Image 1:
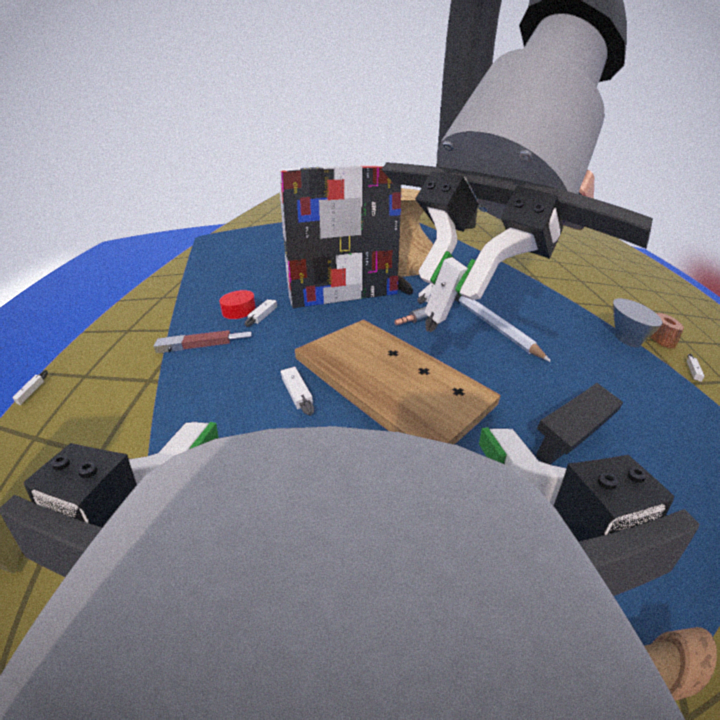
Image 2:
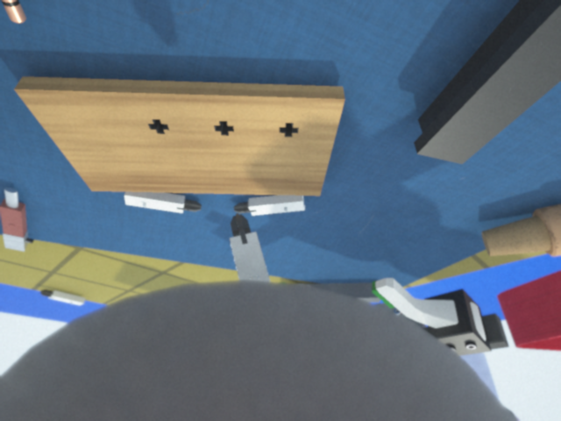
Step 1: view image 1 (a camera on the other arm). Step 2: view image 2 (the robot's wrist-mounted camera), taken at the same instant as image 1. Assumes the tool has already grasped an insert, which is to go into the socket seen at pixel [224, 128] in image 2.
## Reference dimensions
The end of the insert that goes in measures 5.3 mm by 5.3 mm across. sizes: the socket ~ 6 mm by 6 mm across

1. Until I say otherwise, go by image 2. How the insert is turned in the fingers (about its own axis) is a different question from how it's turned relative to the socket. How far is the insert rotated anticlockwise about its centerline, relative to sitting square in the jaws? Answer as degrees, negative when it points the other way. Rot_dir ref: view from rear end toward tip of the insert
0
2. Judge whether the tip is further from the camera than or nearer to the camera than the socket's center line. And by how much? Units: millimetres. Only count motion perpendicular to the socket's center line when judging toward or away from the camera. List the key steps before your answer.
Image 2: tip at (237, 215), socket at (224, 128)
Image 1: tip at (428, 330), socket at (423, 371)
Let g be the gap along the axis, d the offset away from image 2's camera, and s the offset to the right in image 2
s ≈ 6.9 mm
In image 2 it looks 24.9 mm out along the axis: 0.69 g + 0.72 d - 0.03 s = 24.9
In image 1 it looks 17.8 mm out along the axis: 0.81 g - 0.42 d - 0.42 s = 17.8
Solving: g = 29.1 mm, d = 6.9 mm
Final answer: further, 6.9 mm
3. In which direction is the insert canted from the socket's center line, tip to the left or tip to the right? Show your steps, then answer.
Tip at (237, 215)
20 mm back along its center line: (252, 275)
If it were straight, that would be at (232, 278)
The difference has a component of 20.2 px to the right
At about 3.66 px/mm, that's 20.2 / 3.66 = 5.5 mm
Its rear end leans asin(5.5 / 20) = 16° that way, so its tip points to the left
Final answer: left
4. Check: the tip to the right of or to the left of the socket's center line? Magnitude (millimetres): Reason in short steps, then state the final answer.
Tip at (237, 215), socket at (224, 128)
Gap along the axis ≈ 29.1 mm
Pushed straight in, it lands at (242, 145)
Its miss has a component of 20.2 px to the right
Scale that way ≈ 2.95 px/mm
Offset = 20.2 / 2.95 = 6.8 mm
Final answer: right, 6.8 mm
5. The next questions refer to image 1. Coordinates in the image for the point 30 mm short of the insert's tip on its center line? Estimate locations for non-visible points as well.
(452, 273)
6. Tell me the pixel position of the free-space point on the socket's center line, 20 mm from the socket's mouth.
(428, 337)
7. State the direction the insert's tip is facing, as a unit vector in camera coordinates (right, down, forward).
[-0.19, 0.68, 0.71]
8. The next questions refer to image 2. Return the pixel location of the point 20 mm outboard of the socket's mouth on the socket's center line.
(218, 175)
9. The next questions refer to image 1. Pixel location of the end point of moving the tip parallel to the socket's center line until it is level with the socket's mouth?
(422, 383)
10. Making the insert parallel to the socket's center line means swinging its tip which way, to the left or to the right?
right
